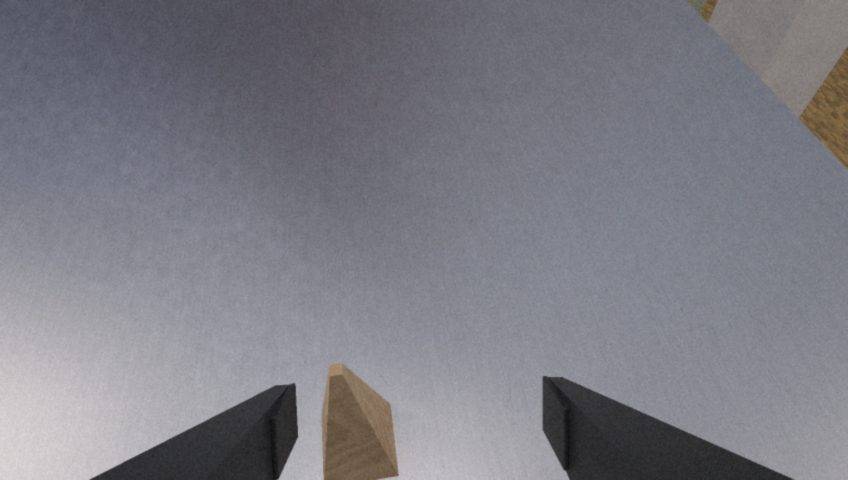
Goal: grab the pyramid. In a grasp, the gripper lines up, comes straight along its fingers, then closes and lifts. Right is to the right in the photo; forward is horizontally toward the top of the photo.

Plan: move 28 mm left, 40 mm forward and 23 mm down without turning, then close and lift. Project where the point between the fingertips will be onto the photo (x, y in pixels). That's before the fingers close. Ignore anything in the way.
[350, 328]

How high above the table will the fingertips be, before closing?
65 mm

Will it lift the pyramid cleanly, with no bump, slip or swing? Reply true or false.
true

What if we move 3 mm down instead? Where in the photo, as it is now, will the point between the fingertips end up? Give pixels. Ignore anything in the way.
[420, 410]

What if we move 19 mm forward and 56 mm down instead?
[421, 413]

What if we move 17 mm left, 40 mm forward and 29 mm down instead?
[378, 336]

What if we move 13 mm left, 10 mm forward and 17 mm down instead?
[383, 396]
